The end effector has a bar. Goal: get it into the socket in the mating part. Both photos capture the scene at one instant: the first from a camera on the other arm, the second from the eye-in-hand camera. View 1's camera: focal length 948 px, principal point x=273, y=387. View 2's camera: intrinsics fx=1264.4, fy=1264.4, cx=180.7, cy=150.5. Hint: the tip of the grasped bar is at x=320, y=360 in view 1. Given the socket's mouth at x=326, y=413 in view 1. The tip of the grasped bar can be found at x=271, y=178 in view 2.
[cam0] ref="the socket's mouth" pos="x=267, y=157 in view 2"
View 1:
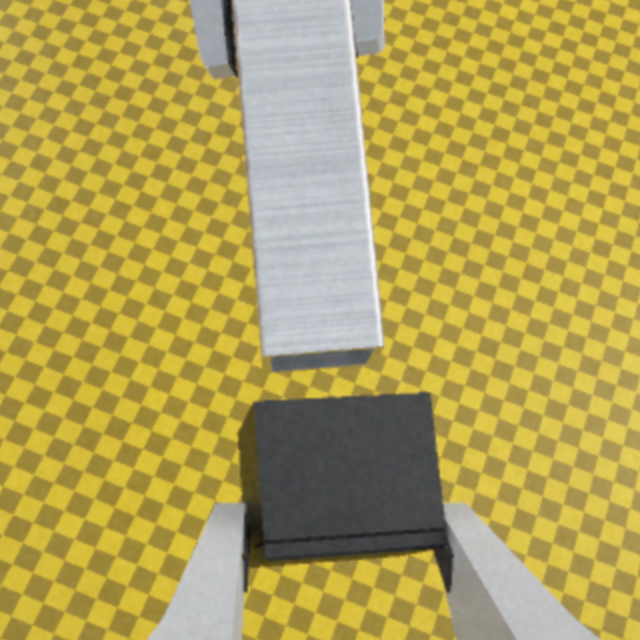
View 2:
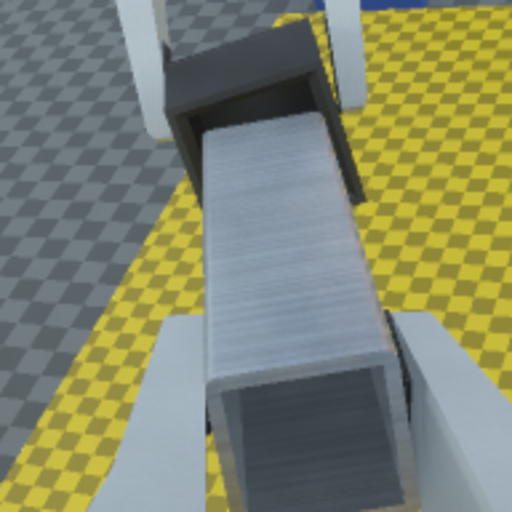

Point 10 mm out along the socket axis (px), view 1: x=321, y=356
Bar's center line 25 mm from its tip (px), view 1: x=308, y=218
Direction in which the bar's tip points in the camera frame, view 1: [0.08, 0.99, -0.13]
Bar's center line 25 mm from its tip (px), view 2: x=281, y=237
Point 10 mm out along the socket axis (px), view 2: x=270, y=182
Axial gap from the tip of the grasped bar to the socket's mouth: 9.2 mm
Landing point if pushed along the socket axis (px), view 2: x=268, y=155
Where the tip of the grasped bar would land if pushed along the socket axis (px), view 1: x=325, y=413
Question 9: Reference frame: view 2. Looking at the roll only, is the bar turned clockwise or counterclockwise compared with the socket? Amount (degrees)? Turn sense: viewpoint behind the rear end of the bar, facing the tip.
8° clockwise
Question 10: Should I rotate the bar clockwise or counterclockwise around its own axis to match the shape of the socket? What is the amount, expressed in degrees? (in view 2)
8° counterclockwise
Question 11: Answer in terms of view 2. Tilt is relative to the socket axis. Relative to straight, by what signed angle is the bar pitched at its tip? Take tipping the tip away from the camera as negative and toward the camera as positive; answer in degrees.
-5°
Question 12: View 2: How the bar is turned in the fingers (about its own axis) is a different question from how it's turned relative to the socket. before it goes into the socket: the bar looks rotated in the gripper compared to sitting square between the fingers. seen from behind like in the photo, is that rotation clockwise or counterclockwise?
counterclockwise
